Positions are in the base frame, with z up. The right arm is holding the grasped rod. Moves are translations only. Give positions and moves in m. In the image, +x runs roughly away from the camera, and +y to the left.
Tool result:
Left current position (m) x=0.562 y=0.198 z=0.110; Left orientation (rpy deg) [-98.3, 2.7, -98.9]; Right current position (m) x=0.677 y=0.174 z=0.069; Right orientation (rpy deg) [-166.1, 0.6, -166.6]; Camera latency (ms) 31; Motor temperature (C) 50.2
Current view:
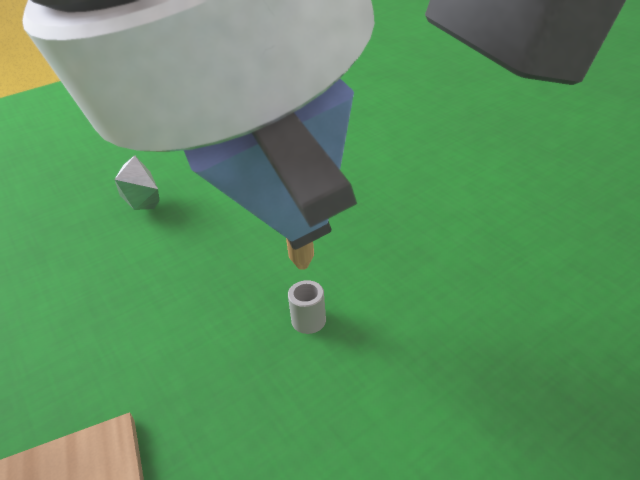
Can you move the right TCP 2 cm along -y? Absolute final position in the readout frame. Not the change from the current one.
x=0.677 y=0.154 z=0.069
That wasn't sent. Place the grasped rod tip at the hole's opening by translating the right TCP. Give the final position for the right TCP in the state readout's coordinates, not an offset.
x=0.677 y=0.174 z=0.055
